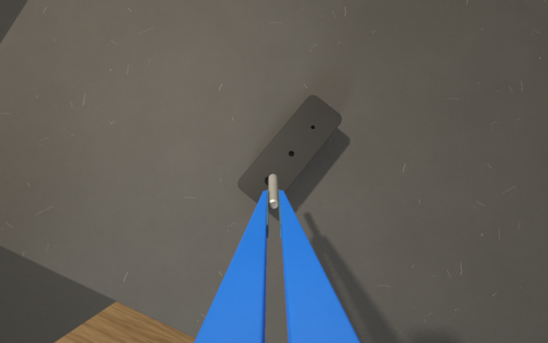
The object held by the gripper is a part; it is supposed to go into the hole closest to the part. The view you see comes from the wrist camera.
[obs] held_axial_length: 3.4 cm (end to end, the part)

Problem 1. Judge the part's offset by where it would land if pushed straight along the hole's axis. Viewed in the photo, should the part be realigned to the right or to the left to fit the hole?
Left
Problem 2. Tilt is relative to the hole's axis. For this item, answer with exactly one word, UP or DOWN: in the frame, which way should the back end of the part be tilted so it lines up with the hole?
UP
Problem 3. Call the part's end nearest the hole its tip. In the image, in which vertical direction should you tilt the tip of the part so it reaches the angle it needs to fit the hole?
Down
